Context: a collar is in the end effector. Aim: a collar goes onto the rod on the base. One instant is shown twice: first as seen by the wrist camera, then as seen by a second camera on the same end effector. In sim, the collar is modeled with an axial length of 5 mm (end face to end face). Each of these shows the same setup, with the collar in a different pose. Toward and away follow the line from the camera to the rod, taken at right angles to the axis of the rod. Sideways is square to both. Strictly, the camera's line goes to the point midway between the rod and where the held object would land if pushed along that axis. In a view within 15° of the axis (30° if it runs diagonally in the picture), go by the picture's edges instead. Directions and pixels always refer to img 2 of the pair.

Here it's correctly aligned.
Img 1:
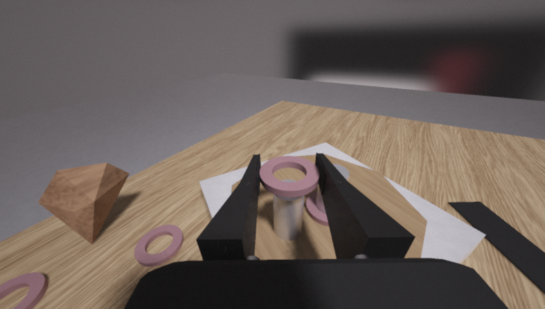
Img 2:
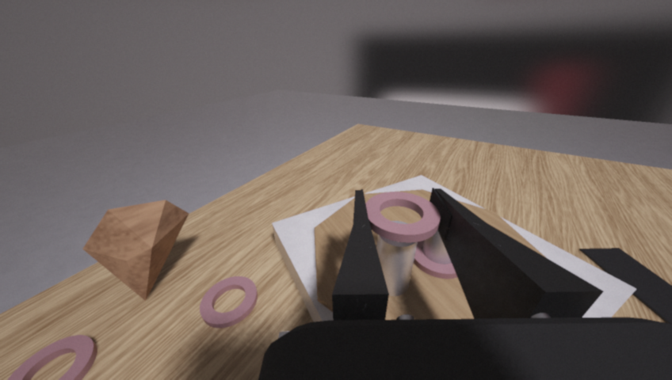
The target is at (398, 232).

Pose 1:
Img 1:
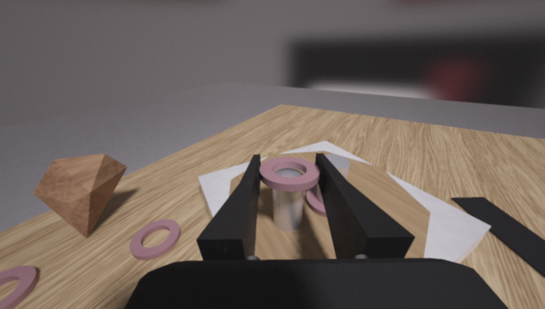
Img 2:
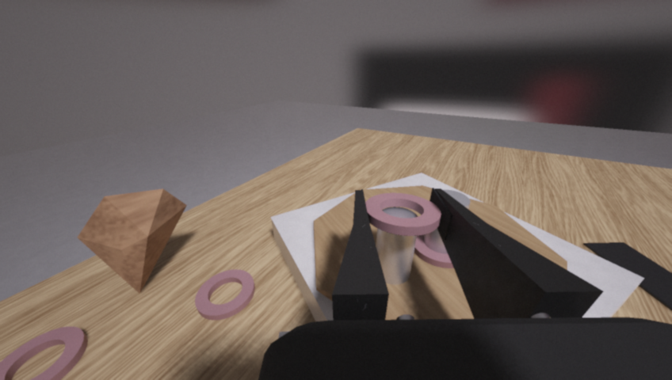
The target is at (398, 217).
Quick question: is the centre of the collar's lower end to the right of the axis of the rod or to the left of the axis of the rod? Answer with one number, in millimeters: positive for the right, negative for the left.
1.0
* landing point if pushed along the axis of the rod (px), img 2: (399, 220)
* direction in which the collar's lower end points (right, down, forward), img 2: [0.00, 0.92, 0.39]
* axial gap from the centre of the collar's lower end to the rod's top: 3.0 mm

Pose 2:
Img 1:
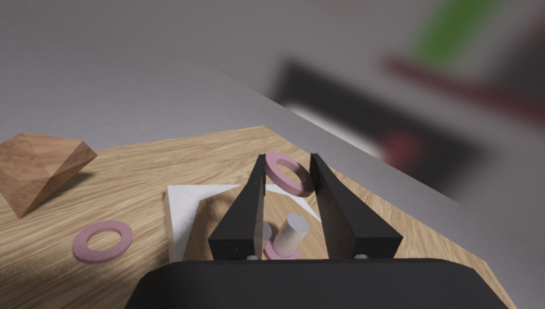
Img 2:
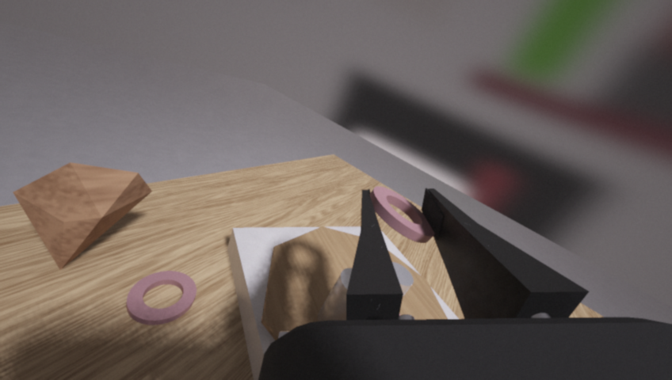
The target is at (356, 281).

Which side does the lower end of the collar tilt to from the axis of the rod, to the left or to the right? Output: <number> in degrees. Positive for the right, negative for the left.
-8

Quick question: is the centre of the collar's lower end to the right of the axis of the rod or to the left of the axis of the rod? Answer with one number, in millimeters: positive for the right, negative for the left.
0.8
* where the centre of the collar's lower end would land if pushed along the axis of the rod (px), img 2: (356, 283)
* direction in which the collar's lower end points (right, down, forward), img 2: [-0.51, 0.77, 0.38]
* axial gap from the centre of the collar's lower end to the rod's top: 54.6 mm

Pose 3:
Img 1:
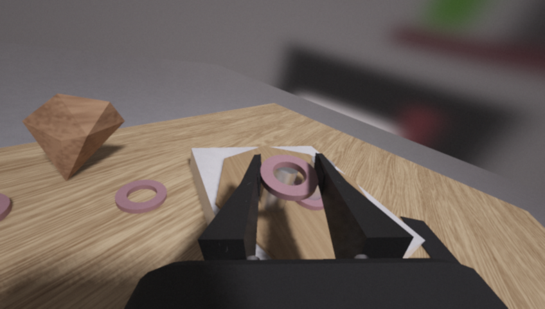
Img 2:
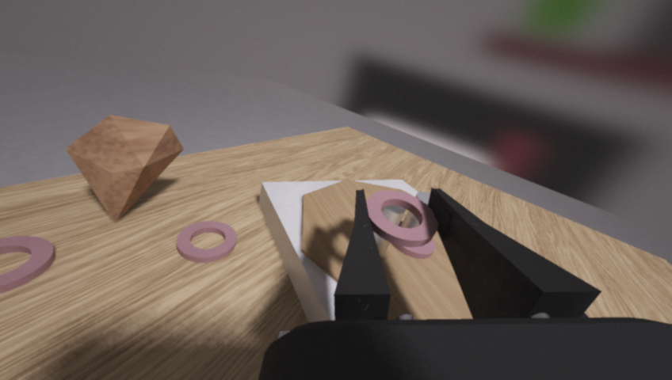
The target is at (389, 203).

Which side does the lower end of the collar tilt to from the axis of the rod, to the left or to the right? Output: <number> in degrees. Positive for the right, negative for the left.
2

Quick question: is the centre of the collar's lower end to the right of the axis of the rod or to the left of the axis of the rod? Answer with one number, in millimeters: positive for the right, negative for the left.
8.9
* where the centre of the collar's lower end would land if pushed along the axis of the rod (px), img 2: (395, 225)
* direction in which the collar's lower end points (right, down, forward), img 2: [-0.16, 0.79, 0.60]
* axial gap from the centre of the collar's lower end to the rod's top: 4.2 mm
